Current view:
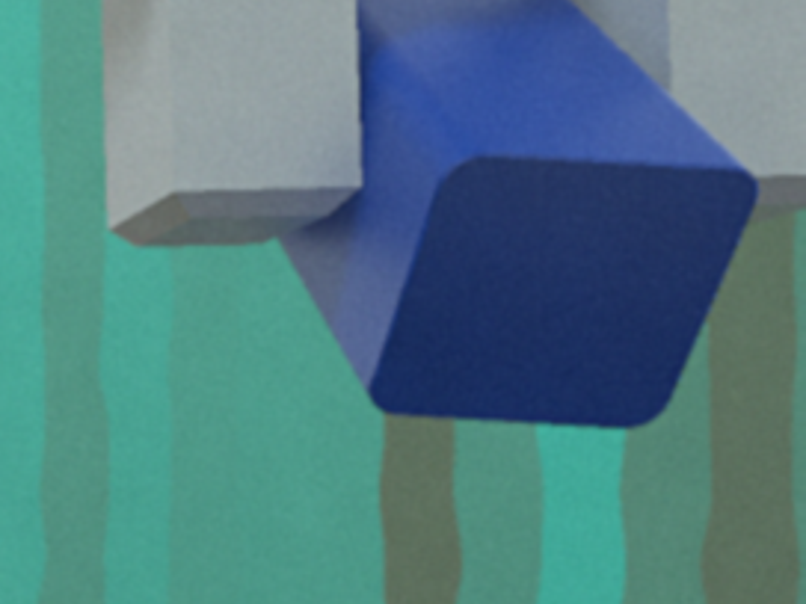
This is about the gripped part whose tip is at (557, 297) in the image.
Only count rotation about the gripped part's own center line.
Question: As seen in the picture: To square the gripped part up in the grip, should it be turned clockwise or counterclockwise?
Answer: Counterclockwise
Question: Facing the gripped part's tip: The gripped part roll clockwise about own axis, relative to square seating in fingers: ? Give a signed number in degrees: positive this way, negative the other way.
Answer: 4
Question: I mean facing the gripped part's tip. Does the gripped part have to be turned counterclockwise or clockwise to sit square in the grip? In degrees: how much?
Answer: 4 degrees counterclockwise
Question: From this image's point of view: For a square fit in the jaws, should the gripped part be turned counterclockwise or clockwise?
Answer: Counterclockwise
